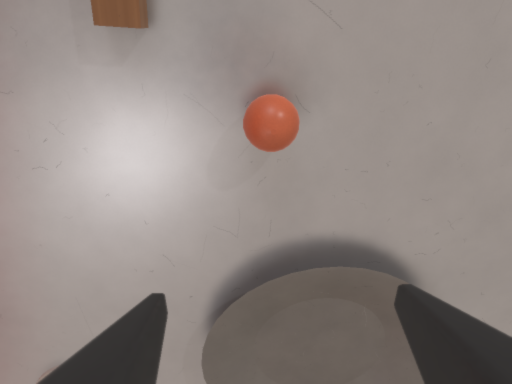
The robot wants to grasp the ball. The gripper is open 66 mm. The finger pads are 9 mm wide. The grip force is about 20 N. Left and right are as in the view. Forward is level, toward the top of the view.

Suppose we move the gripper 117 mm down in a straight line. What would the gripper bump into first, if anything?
Nothing
